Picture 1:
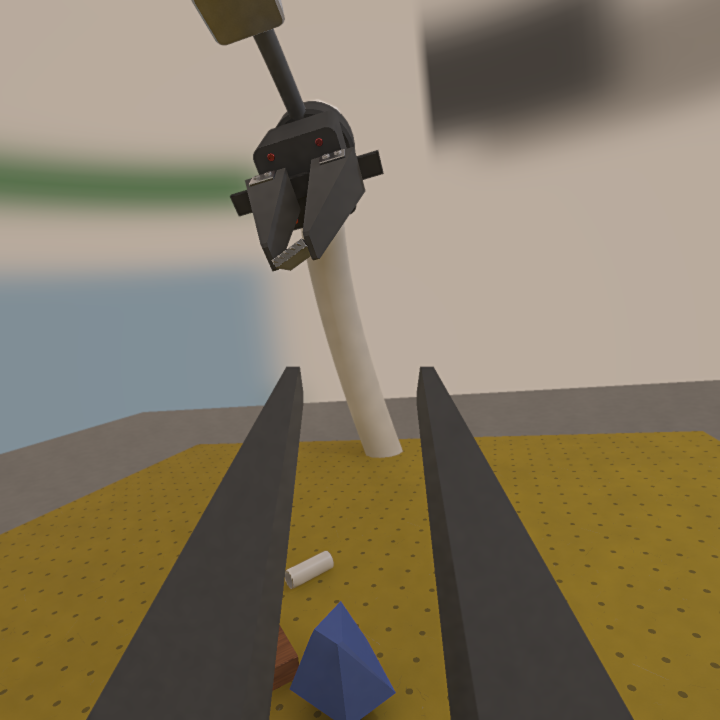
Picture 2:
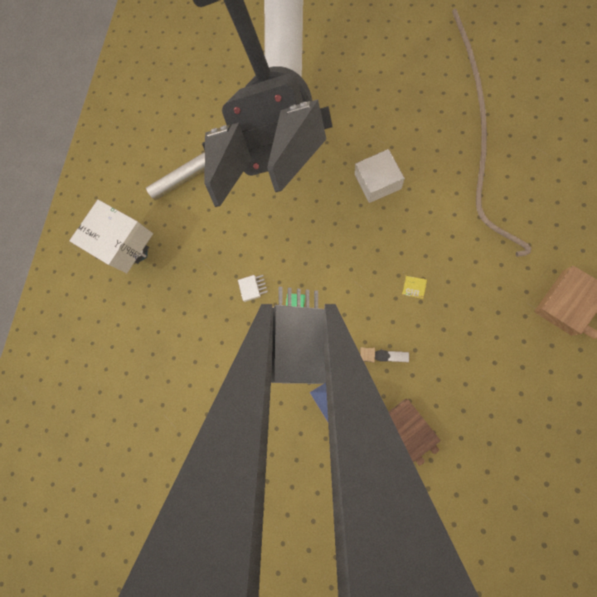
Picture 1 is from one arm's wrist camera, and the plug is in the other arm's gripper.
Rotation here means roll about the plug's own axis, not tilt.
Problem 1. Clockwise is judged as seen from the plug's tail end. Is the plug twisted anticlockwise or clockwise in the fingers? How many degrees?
20.1 degrees clockwise
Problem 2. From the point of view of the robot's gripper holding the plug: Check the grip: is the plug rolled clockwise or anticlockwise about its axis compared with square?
clockwise
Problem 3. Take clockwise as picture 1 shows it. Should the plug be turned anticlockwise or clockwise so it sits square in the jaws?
clockwise
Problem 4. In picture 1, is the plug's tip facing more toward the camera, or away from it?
toward
